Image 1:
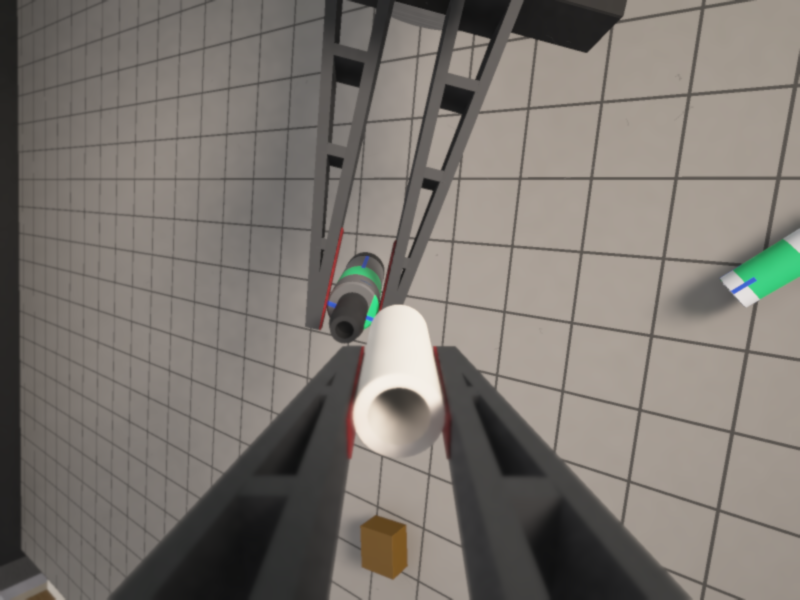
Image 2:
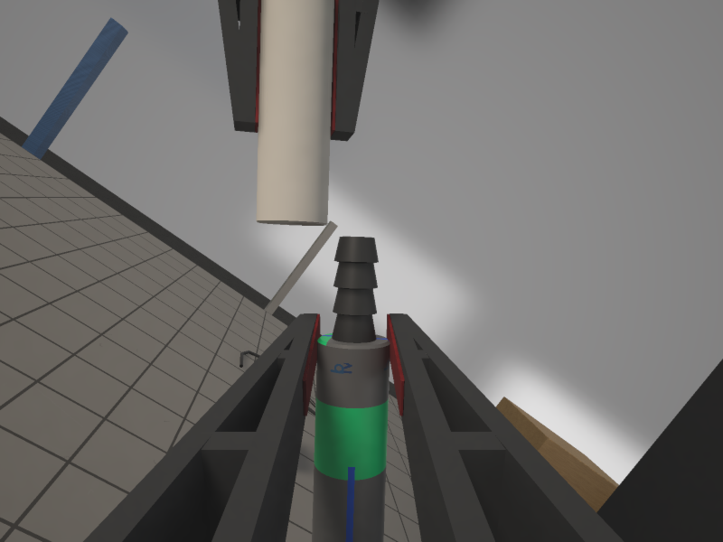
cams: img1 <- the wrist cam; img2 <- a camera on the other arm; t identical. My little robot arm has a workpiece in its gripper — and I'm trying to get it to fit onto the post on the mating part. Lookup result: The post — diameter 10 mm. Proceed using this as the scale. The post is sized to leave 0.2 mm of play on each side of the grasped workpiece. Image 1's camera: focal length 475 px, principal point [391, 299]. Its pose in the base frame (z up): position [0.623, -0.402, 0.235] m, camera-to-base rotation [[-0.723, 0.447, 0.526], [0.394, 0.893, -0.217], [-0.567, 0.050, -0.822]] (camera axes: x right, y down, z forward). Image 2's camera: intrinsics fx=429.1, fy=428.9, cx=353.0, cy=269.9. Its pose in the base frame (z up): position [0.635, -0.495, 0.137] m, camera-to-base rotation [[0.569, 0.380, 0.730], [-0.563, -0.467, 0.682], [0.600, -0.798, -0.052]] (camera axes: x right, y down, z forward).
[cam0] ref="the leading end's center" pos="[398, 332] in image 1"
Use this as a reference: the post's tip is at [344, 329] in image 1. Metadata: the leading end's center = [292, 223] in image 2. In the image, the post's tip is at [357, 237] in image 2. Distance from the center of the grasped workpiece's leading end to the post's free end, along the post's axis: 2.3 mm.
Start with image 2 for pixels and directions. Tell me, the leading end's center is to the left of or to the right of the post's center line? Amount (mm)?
left, 14 mm
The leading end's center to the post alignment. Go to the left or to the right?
right
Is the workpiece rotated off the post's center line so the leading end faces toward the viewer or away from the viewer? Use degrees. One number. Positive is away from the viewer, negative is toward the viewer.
+1
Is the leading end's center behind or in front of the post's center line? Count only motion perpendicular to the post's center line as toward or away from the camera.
in front
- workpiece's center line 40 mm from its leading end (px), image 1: [399, 397]
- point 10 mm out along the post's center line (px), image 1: [340, 342]
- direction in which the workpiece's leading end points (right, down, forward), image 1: [0.01, -0.22, 0.97]
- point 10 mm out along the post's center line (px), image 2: [358, 192]
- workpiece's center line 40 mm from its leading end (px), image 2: [297, 32]
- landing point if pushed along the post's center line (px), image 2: [292, 234]
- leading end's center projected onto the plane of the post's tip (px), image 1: [398, 330]
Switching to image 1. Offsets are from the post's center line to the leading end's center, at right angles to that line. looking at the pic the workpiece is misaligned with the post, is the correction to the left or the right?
to the left
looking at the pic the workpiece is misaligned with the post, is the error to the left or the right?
to the right
